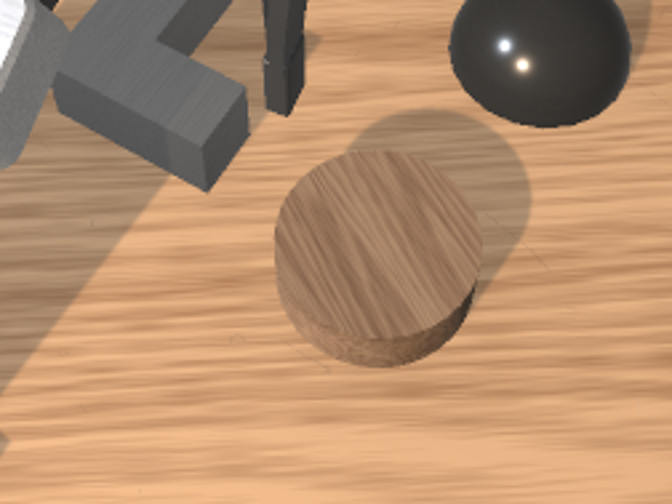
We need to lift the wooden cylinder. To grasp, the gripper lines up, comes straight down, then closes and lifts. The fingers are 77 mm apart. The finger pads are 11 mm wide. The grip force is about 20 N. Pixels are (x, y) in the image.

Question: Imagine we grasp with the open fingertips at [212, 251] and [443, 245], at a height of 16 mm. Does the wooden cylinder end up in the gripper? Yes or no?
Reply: No
